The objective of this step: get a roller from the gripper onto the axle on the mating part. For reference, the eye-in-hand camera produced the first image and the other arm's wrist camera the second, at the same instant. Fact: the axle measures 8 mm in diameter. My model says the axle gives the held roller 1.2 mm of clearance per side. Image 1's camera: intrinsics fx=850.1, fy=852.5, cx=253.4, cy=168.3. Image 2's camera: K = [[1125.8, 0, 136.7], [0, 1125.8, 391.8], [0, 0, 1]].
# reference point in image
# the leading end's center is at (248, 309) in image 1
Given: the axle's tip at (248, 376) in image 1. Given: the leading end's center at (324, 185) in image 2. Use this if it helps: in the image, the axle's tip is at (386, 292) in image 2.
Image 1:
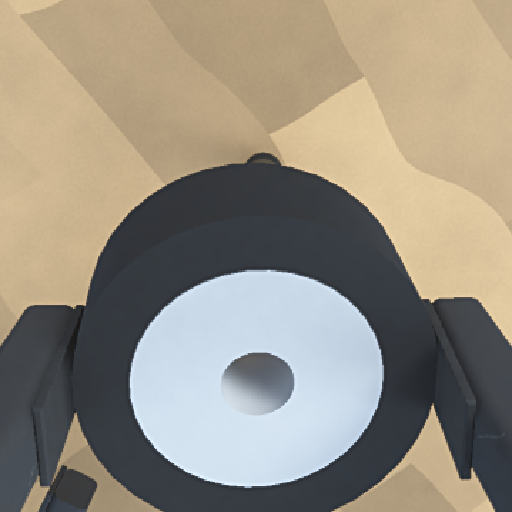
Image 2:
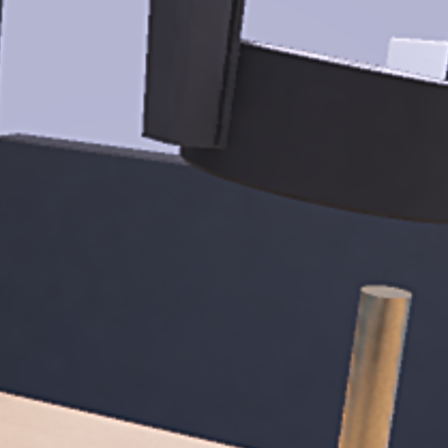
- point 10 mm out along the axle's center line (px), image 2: (395, 230)
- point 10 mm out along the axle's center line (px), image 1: (246, 407)

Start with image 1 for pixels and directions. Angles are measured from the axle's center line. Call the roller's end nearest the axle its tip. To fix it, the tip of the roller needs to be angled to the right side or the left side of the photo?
It needs to be angled to the right side.
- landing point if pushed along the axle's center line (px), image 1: (251, 274)
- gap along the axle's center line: 13.6 mm
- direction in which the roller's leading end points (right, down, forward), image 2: [-0.19, 0.93, 0.33]
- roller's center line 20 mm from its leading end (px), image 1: (257, 381)

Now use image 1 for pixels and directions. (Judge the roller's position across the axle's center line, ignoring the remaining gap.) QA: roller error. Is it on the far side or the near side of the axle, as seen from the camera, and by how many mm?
Near side, 20.7 mm
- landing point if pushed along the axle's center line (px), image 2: (314, 262)

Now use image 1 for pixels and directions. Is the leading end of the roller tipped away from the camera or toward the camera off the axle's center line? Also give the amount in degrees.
toward, 2.8°

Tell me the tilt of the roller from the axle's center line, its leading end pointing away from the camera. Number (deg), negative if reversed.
-2.8

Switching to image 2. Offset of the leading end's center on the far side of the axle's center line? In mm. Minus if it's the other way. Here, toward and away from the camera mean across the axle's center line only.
16.5

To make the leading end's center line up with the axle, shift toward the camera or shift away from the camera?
toward

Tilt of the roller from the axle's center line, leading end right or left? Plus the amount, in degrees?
left, 6.5°

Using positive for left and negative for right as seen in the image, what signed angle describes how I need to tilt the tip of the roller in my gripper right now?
-6.5°
